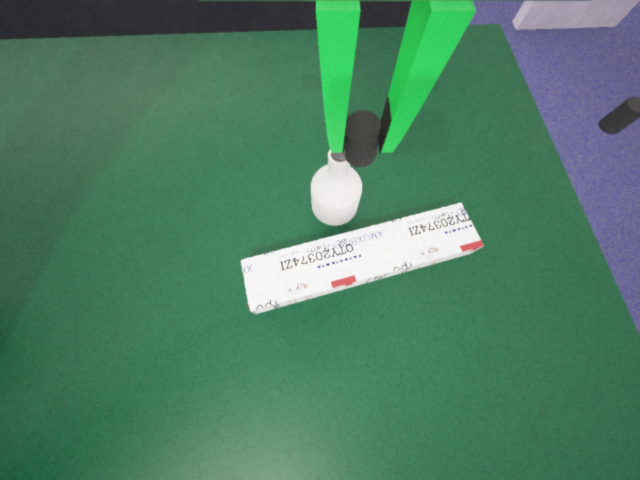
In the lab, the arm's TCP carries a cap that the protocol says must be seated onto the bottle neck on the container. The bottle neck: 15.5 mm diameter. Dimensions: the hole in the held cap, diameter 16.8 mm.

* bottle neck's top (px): (339, 154)

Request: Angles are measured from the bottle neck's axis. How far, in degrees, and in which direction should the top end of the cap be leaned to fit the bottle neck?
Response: 5.3° to the right
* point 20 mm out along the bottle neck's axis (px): (342, 132)
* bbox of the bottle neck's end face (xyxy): [328, 144, 351, 163]
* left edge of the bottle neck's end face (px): (328, 152)
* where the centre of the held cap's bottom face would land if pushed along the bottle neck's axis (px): (359, 156)
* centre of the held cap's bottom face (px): (360, 153)

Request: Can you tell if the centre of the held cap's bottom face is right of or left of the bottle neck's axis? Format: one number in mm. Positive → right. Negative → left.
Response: 13.2

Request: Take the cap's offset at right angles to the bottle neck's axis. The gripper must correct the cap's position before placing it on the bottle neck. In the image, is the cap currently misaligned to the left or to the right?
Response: To the right

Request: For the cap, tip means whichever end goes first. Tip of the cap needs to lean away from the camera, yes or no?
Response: No

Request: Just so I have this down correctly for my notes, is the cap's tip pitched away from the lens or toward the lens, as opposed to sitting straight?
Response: Away
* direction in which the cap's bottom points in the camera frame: [0.11, 0.24, 0.96]
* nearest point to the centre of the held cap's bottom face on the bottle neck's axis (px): (340, 151)
